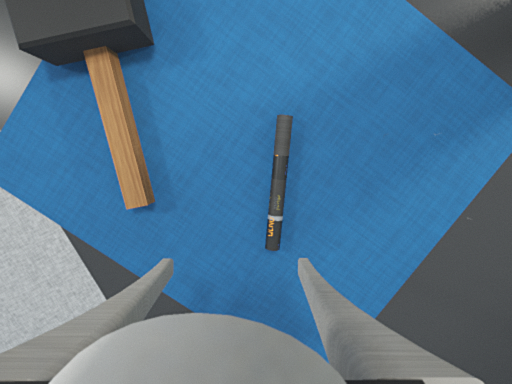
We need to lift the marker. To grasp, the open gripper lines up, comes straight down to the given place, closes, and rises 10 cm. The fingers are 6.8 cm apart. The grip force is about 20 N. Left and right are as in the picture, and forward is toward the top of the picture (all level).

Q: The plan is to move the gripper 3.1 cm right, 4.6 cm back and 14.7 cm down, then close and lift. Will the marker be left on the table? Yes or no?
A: Yes

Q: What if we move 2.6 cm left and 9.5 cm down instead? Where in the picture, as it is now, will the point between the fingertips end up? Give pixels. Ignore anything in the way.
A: [213, 223]

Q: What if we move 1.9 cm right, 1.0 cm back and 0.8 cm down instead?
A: [269, 277]

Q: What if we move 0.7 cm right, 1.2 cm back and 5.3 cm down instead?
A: [250, 253]

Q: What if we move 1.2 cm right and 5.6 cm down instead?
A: [256, 236]

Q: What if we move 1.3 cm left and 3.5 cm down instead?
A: [219, 245]

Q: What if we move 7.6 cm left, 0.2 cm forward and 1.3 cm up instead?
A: [80, 272]

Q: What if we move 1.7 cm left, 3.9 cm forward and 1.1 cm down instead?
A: [205, 191]
